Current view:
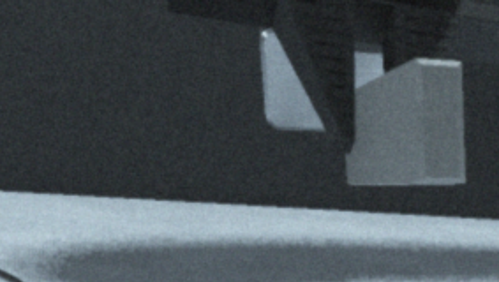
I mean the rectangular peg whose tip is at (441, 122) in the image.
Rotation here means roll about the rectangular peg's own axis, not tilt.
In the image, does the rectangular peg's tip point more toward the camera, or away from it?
Toward
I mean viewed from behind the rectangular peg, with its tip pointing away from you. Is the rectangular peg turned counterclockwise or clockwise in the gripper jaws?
Clockwise
